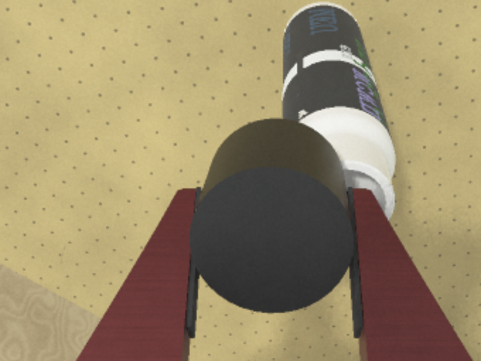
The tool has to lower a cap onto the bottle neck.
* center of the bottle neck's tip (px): [344, 204]
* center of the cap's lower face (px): [276, 182]
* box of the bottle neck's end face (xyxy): [295, 163, 393, 243]
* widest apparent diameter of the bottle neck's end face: 97 px
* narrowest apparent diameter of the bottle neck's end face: 80 px
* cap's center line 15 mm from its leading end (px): [273, 213]
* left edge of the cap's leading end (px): [209, 185]
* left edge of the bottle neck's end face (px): [295, 207]
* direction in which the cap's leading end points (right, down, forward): [0.04, -0.35, 0.94]
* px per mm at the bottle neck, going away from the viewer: 3.6
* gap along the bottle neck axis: 0.81 cm
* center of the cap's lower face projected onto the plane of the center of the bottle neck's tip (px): [276, 162]
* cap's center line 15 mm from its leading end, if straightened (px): [275, 224]

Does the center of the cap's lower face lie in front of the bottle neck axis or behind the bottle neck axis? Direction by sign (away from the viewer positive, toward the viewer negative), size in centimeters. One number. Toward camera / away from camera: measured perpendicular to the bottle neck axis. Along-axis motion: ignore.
-1.23

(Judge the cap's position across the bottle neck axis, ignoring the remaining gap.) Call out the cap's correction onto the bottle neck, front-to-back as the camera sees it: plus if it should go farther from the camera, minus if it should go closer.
+12.3 mm

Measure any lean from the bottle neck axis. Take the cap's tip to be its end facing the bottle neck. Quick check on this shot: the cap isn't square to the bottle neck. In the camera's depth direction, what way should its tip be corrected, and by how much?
Toward the camera, 9.4°
